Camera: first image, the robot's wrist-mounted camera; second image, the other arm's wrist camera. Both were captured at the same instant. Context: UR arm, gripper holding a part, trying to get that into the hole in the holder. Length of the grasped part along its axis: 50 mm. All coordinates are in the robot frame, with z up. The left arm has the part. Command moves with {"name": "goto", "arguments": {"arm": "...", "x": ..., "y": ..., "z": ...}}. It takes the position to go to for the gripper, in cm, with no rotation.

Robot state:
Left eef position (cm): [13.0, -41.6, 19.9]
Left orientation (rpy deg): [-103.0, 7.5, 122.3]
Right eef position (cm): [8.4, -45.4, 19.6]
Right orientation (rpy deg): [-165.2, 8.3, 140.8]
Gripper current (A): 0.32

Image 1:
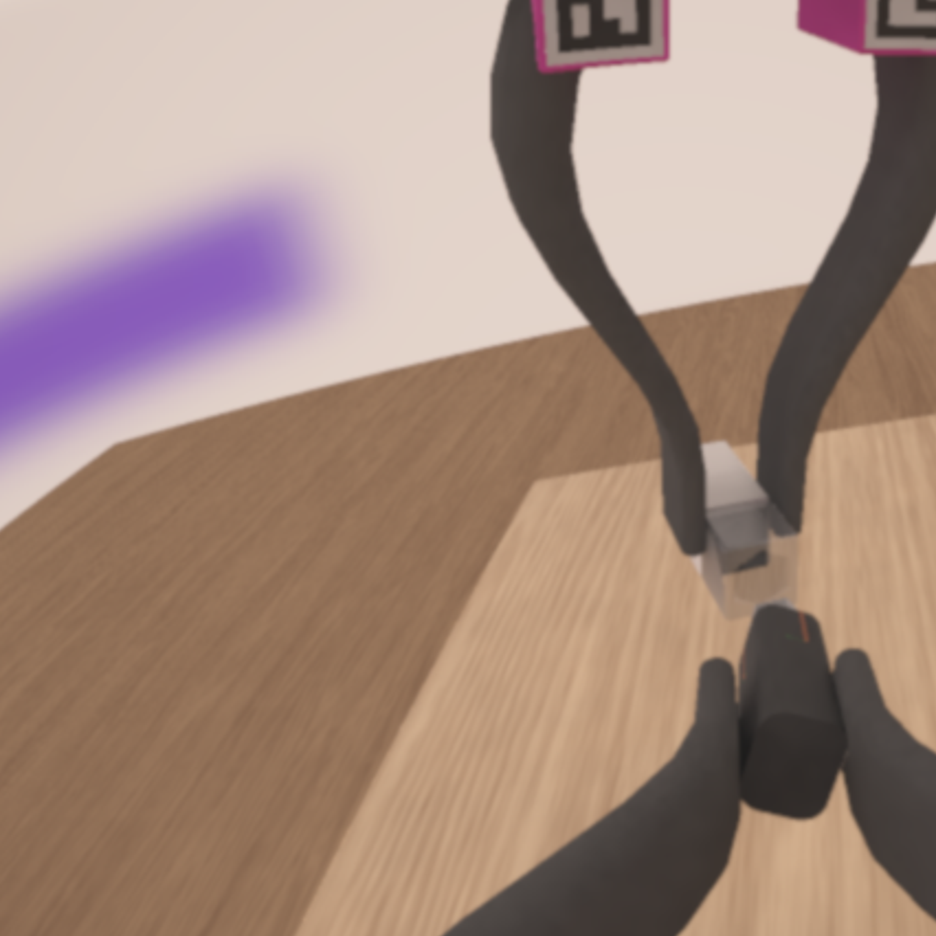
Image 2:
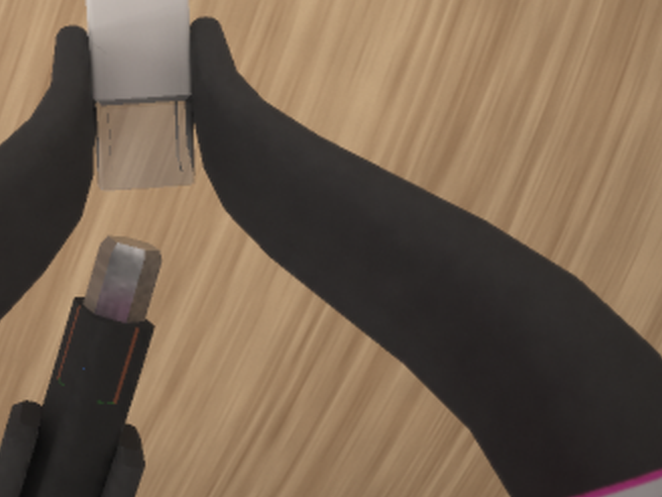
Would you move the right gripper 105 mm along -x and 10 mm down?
{"name": "goto", "arguments": {"arm": "right", "x": -2.1, "y": -45.4, "z": 18.6}}
